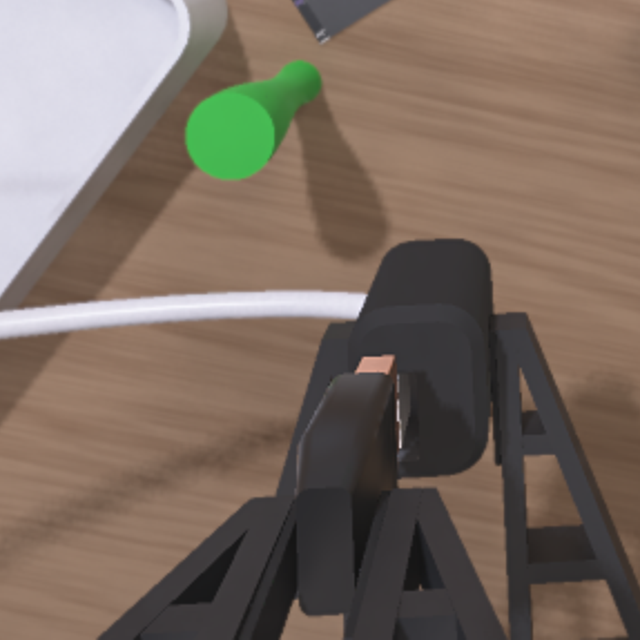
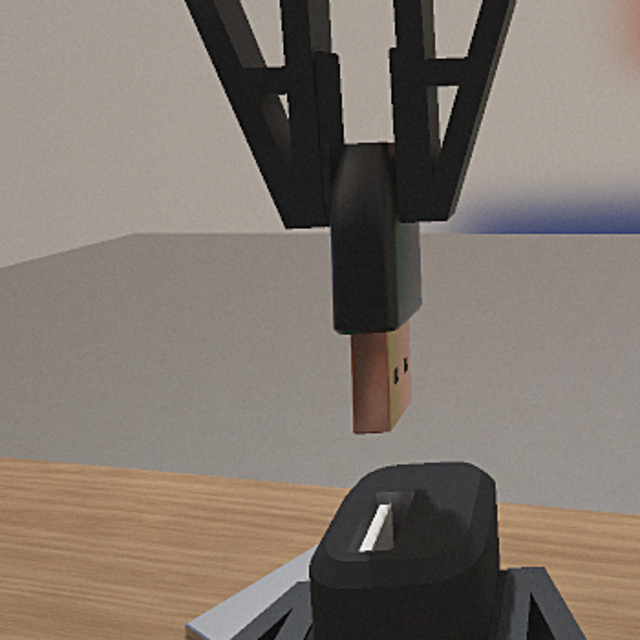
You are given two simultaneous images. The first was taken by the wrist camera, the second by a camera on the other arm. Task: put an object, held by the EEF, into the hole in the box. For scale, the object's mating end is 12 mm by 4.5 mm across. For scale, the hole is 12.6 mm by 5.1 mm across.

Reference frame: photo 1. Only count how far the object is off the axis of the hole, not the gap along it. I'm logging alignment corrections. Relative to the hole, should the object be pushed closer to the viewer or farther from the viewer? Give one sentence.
It should be pushed farther from the viewer.
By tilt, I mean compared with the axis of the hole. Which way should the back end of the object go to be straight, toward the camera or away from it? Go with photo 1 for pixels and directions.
Away from the camera, by 5.4°.
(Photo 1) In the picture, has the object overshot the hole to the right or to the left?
It has overshot to the left.
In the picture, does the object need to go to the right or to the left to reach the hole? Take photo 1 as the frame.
It needs to go to the right.
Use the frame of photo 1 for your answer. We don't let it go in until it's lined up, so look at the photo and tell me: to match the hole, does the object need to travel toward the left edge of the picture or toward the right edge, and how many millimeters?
Toward the right edge, 3.1 mm
